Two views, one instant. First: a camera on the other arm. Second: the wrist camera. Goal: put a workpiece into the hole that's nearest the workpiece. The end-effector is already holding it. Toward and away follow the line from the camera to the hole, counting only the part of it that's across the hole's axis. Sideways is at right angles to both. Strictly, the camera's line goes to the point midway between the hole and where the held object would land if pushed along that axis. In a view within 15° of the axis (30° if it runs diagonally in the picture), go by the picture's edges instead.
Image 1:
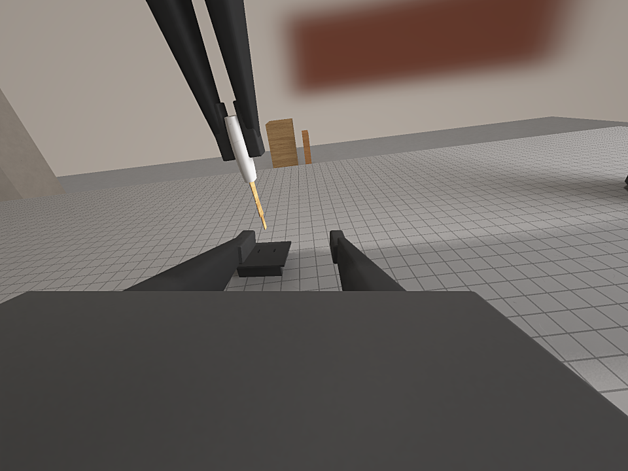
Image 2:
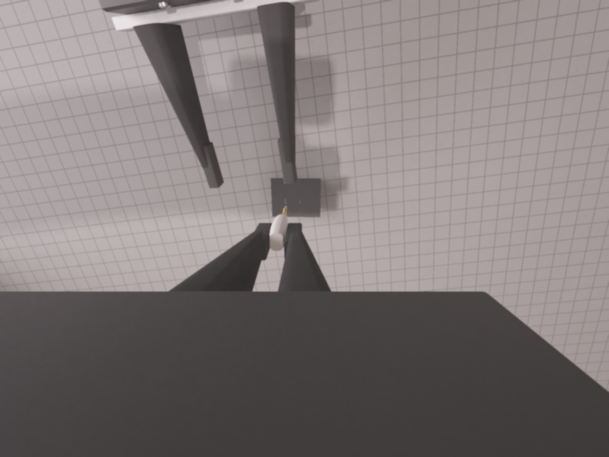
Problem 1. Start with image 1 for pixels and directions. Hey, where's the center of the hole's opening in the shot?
(274, 250)

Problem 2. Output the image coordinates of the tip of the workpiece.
(265, 228)

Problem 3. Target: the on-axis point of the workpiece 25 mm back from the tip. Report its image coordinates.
(255, 194)

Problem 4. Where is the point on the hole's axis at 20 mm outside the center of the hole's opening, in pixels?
(268, 225)

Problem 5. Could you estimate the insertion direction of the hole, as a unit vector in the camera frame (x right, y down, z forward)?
[0.11, 0.86, 0.49]

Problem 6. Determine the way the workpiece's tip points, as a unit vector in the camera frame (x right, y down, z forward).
[0.15, 0.83, 0.53]

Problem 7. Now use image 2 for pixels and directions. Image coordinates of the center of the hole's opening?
(285, 201)

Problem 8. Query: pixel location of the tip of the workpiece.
(286, 208)

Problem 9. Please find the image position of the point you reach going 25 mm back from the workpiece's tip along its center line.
(283, 217)

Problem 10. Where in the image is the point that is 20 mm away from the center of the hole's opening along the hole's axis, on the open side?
(281, 209)

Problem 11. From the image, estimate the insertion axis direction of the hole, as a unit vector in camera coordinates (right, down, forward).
[0.04, -0.34, 0.94]

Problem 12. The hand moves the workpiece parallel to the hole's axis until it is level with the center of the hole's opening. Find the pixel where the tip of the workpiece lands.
(288, 202)

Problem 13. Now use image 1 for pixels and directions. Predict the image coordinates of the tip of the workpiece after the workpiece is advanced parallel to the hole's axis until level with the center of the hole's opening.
(270, 250)

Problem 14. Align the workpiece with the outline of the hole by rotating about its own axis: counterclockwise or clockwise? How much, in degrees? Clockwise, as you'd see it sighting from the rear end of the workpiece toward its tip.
Can't tell exactly from this view: somewhere between 28° clockwise and 21° counterclockwise. A closer look or another angle would help.

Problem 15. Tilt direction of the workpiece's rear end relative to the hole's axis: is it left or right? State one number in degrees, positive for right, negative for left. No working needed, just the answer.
-3

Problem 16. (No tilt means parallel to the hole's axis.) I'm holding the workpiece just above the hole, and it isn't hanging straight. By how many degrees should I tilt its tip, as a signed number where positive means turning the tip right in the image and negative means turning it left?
-3°

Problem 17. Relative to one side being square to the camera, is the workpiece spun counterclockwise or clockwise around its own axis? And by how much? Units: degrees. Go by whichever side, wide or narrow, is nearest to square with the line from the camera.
Unclear from this view: somewhere between 70° clockwise and 14° counterclockwise. A closer look or another angle would help.

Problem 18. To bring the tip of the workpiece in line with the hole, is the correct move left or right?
right

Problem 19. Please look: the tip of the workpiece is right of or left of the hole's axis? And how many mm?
left, 2 mm

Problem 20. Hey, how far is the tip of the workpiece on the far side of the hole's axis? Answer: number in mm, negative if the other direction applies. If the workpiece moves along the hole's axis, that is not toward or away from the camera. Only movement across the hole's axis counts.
1

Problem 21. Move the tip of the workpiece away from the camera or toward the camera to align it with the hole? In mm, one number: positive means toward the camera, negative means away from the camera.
1

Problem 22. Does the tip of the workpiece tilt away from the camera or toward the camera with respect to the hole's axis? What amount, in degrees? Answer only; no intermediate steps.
away, 2°

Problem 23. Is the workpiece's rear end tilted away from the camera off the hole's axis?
no

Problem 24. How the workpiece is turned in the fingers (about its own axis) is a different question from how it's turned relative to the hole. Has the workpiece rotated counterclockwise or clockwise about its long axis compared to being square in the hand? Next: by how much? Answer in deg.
Can't tell exactly from this view: somewhere between 35° clockwise and 14° counterclockwise. A closer look or another angle would help.
